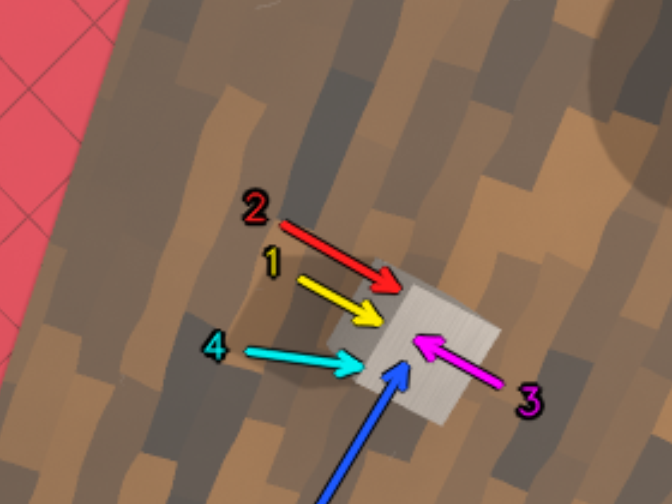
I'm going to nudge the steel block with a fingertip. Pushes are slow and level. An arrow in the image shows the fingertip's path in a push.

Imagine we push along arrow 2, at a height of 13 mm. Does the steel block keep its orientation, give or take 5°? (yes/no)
no

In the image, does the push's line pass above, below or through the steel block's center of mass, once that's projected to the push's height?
Above it

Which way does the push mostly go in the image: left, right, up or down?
right
